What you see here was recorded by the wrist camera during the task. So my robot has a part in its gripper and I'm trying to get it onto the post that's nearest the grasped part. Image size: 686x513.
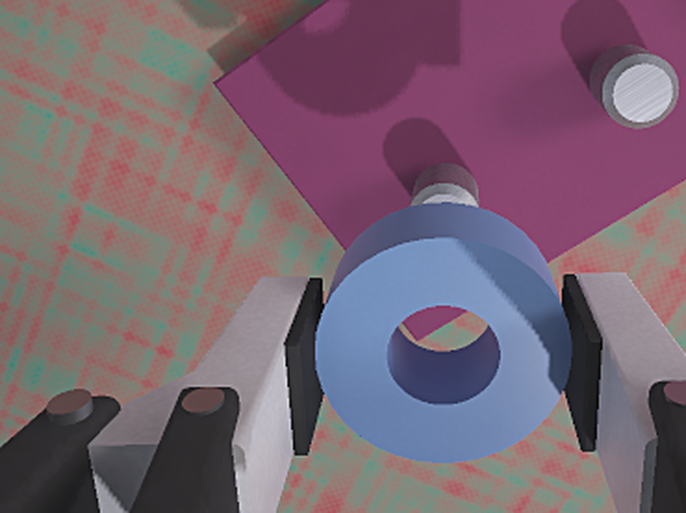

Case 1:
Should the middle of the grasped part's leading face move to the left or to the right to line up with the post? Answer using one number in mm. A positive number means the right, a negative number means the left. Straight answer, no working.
-0.8

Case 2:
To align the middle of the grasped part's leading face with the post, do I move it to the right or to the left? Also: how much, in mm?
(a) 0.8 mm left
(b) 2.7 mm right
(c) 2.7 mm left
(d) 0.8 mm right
a

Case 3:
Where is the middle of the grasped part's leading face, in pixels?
(442, 307)

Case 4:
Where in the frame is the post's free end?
(444, 220)

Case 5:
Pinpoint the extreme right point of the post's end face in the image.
(471, 221)

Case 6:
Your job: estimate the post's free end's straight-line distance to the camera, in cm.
16.2 cm

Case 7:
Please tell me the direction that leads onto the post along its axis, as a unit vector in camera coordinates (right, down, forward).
[0.03, -0.28, 0.96]

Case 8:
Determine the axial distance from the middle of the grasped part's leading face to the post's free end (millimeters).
42.4 mm

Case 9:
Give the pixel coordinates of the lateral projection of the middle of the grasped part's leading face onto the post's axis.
(438, 309)

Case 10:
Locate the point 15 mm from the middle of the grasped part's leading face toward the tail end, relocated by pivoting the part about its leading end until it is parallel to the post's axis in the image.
(440, 355)
